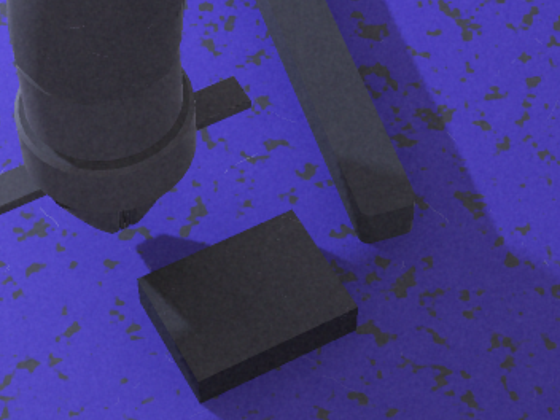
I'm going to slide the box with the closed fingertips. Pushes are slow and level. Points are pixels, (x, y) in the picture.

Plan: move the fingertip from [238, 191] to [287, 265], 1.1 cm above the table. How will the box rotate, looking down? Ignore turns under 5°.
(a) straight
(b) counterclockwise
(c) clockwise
c
